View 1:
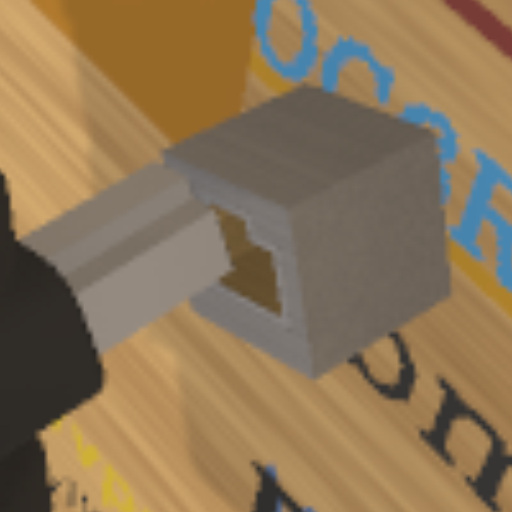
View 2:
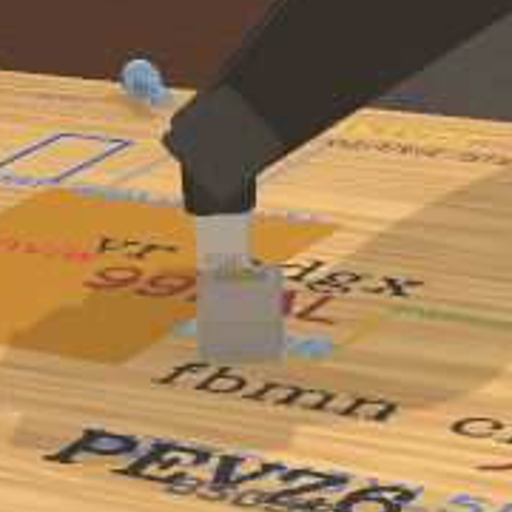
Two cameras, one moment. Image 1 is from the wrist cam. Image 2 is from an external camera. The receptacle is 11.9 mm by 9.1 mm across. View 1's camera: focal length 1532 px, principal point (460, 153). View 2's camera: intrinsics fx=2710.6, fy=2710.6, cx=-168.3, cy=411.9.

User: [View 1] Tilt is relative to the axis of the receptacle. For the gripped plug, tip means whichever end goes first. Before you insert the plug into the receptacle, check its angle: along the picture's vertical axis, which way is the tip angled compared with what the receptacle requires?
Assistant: Up
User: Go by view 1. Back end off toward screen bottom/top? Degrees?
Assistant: Toward screen bottom, 4°
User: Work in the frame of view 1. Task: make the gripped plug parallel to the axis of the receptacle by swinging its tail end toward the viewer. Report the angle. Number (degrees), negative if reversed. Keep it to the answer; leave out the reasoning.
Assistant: +6
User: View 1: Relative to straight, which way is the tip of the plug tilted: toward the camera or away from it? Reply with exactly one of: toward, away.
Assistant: toward
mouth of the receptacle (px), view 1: (236, 264)
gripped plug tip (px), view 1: (188, 217)
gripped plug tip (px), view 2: (224, 263)
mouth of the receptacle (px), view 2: (240, 277)
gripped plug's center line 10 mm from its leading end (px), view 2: (221, 223)
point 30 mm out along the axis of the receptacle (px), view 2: (238, 148)
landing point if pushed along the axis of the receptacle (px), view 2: (224, 271)
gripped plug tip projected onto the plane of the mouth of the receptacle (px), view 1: (204, 209)
